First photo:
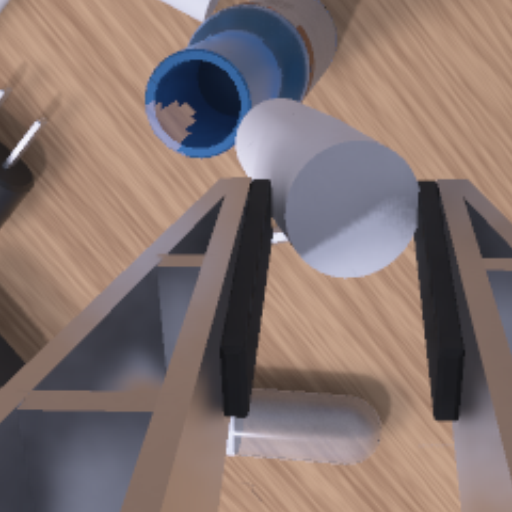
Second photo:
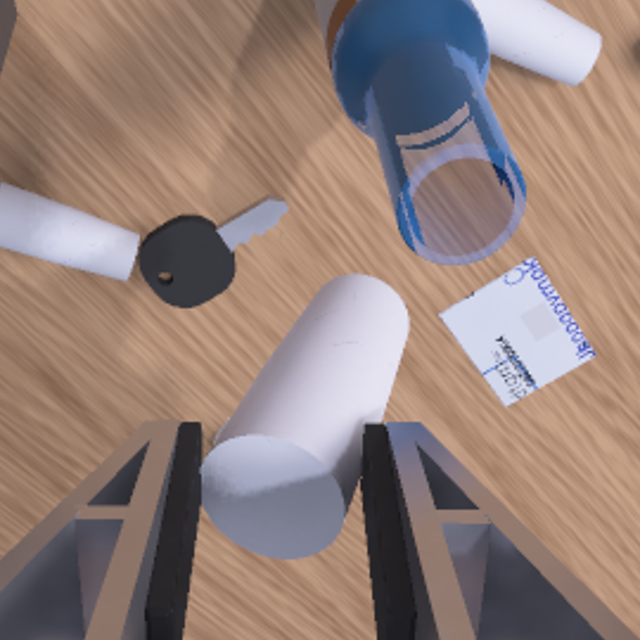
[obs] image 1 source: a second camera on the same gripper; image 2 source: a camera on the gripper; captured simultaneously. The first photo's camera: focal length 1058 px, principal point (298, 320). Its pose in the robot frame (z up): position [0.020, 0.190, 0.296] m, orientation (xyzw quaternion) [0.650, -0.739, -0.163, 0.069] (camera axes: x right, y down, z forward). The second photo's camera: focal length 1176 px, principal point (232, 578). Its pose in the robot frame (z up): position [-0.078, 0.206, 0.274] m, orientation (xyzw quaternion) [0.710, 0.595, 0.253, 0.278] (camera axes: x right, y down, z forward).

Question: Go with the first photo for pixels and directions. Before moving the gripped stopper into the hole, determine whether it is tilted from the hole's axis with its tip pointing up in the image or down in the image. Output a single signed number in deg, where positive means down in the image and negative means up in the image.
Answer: -2
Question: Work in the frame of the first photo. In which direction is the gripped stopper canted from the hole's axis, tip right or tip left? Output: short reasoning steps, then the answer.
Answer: Tip at (278, 142)
30 mm back along its center line: (340, 198)
If it were straight, that would be at (243, 190)
The difference has a component of 95.0 px right
At about 9.18 px/mm, that's 95.0 / 9.18 = 10.3 mm
Its tail end leans asin(10.3 / 30) = 20° that way, so its tip points left
=> left
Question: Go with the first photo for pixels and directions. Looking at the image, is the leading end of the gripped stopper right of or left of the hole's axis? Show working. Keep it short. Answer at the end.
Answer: Tip at (278, 142), hole at (197, 104)
Gap along the axis ≈ 28.3 mm
Pushed straight in, it lands at (301, 111)
Its miss has a component of 104.4 px right
Scale that way ≈ 6.18 px/mm
Offset = 104.4 / 6.18 = 16.9 mm
=> right
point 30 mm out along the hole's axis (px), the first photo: (152, 136)
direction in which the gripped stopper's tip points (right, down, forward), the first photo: [-0.24, -0.35, 0.90]
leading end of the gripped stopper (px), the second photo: (359, 320)
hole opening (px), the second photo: (461, 208)
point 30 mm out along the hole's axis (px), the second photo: (505, 329)
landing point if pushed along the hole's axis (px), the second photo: (336, 206)
